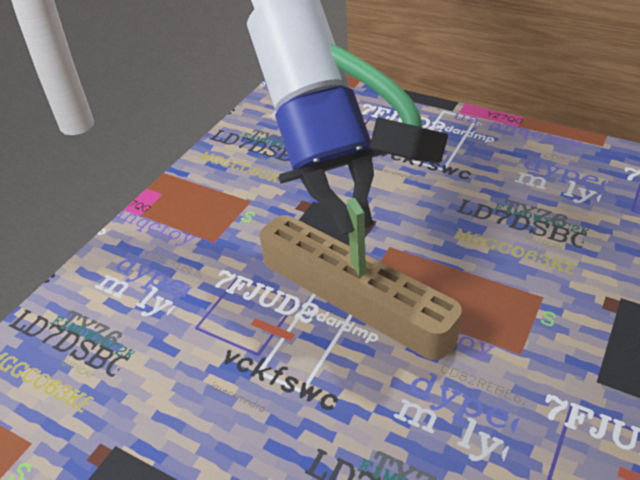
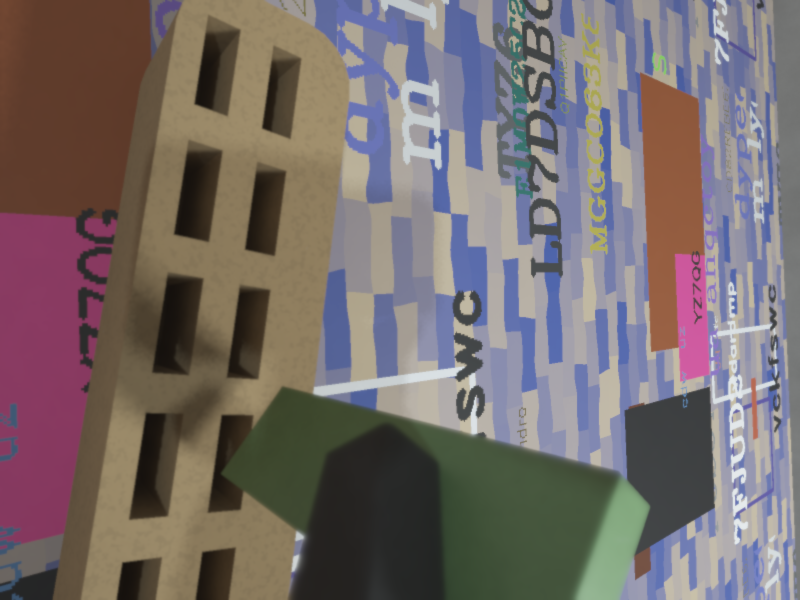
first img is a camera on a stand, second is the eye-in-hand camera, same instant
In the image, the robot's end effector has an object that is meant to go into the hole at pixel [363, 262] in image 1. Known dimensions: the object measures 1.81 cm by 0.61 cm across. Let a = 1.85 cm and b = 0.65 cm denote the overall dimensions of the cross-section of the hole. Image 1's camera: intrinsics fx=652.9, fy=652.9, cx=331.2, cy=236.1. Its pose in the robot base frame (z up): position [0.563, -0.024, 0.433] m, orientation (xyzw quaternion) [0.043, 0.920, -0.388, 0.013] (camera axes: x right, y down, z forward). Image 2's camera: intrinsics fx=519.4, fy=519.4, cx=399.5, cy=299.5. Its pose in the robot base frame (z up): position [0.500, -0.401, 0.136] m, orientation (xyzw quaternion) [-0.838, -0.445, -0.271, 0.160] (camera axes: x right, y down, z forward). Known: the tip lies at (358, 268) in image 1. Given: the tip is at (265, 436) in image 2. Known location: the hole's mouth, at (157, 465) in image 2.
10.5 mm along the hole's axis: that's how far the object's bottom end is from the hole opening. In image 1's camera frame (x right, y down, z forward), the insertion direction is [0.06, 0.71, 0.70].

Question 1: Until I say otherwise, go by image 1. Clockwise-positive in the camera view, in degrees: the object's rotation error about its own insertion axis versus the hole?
31°
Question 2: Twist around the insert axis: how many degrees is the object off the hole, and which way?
31°, clockwise
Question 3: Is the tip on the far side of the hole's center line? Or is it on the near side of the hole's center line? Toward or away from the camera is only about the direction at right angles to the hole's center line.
near side
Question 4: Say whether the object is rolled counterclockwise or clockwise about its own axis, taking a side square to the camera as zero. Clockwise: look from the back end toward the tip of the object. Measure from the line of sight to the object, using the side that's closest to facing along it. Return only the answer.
counterclockwise
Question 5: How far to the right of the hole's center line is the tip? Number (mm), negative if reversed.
-4
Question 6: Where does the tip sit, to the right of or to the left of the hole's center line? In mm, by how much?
4 mm left
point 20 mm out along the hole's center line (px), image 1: (362, 245)
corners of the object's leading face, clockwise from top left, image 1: (350, 261), (357, 259), (366, 274), (359, 276)
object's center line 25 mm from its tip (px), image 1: (357, 246)
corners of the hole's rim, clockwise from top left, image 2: (145, 412), (183, 413), (168, 516), (128, 520)
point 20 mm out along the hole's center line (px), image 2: (186, 495)
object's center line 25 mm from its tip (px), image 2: (332, 468)
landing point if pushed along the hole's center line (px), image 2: (244, 427)
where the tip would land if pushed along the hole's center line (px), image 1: (358, 276)
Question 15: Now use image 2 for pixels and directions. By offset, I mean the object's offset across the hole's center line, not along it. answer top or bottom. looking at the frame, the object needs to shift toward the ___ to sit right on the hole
bottom
